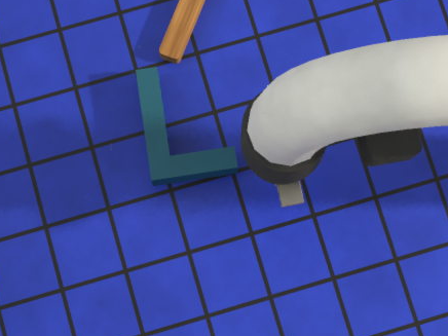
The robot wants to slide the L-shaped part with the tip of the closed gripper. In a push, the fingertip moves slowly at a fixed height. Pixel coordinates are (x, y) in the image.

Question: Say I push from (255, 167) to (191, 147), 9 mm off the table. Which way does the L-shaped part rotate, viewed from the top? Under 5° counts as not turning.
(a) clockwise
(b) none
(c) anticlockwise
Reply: b
